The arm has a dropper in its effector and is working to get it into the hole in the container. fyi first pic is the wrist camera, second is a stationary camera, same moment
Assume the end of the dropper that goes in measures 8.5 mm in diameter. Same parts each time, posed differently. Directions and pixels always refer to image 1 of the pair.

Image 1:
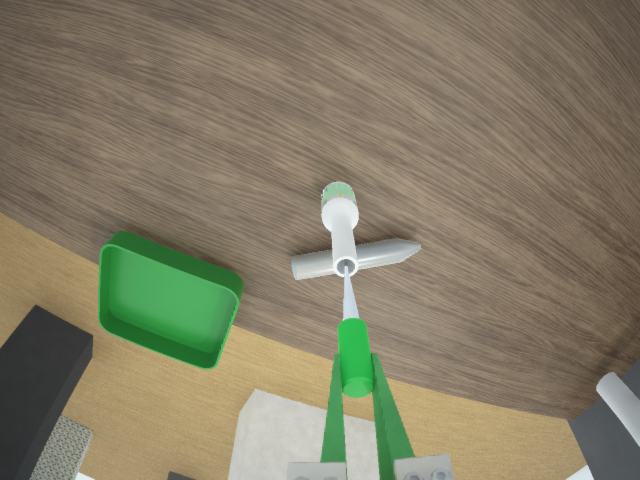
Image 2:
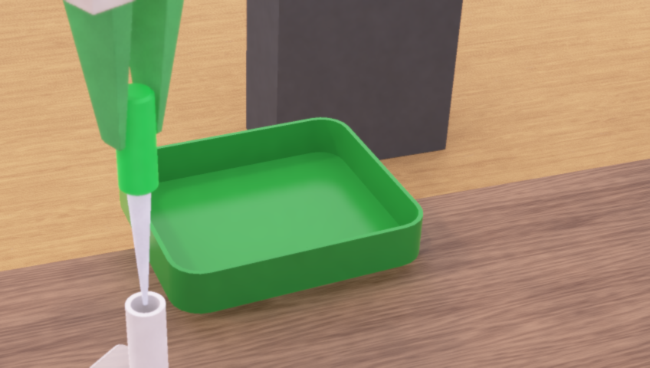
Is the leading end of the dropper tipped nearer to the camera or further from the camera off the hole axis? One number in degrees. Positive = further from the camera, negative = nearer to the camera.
0
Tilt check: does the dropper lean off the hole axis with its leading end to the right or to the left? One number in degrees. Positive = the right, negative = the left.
0
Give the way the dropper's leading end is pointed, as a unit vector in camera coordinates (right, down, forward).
[0.01, -0.49, 0.87]

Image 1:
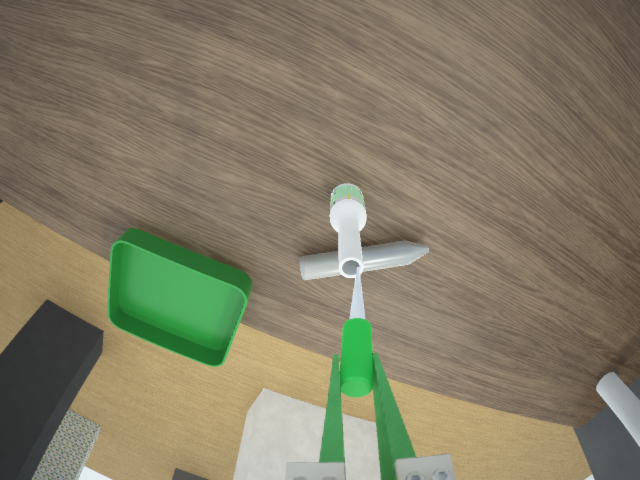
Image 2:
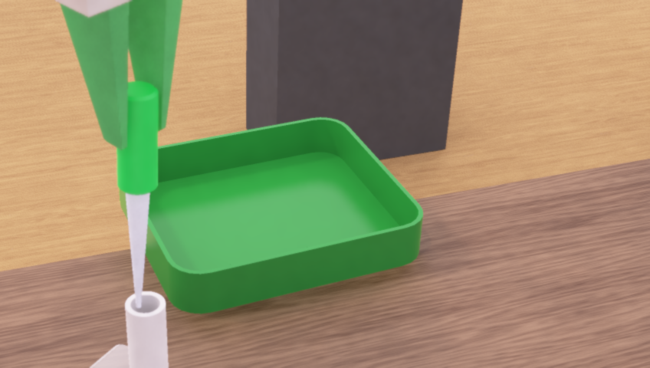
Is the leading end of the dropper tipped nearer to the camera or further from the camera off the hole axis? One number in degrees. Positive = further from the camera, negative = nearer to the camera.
1
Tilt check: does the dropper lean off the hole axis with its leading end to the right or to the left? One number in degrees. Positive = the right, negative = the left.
3
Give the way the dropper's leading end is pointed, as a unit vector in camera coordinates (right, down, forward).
[0.10, -0.48, 0.87]

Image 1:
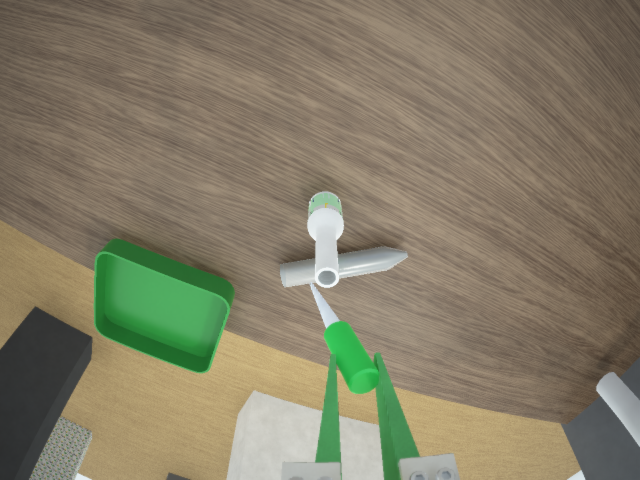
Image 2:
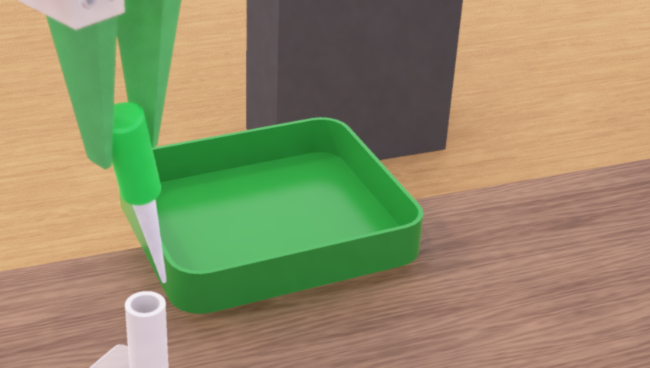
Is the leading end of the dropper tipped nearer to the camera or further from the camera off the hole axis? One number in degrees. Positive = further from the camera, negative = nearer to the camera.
8
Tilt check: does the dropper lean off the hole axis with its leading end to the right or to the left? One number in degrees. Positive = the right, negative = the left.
-15
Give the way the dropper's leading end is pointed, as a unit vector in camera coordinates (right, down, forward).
[-0.26, -0.34, 0.90]
